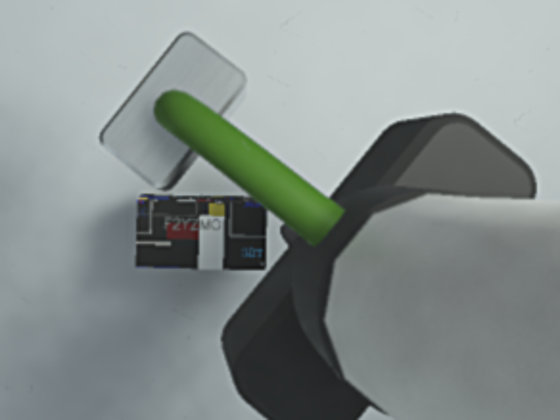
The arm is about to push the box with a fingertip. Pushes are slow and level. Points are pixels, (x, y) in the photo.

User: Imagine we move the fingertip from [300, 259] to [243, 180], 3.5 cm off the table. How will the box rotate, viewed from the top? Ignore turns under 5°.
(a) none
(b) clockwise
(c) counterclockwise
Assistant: c
